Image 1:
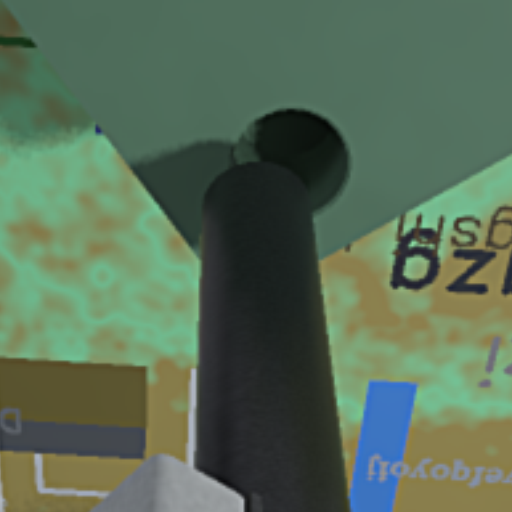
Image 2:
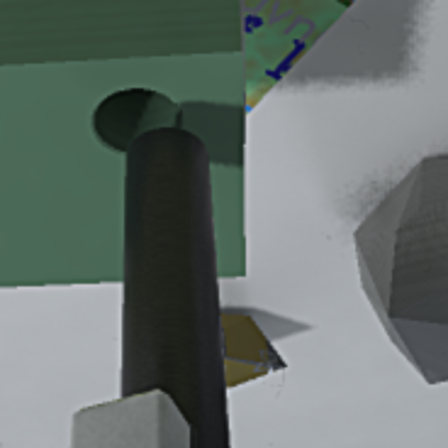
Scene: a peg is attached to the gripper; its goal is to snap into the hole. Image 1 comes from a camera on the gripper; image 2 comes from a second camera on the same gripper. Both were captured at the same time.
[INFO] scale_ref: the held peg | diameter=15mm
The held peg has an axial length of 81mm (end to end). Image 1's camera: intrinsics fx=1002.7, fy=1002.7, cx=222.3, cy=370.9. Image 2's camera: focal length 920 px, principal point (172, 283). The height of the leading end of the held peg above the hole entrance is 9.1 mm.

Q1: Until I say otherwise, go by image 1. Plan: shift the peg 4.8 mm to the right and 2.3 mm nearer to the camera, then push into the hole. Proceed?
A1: No. Swing the peg's back end 6° nearer to the camera, pivoting on its leading end. Then make that move, and push it straight in.

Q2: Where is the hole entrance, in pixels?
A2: (289, 166)

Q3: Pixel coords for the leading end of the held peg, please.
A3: (256, 210)

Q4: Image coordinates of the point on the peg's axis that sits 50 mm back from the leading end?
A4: (269, 476)

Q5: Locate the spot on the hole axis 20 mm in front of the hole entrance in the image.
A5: (293, 230)

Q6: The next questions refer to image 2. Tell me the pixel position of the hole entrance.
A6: (138, 124)

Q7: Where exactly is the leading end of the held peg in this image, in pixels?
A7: (167, 160)

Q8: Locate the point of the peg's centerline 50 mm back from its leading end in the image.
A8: (173, 391)

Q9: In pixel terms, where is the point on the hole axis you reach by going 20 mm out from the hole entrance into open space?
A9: (136, 206)

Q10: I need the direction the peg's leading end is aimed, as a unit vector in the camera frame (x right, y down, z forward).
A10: [-0.02, -0.74, 0.67]

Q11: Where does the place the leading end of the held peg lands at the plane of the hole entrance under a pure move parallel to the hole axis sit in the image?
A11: (167, 124)

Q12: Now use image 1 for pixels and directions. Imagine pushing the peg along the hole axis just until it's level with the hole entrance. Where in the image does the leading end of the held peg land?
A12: (256, 182)
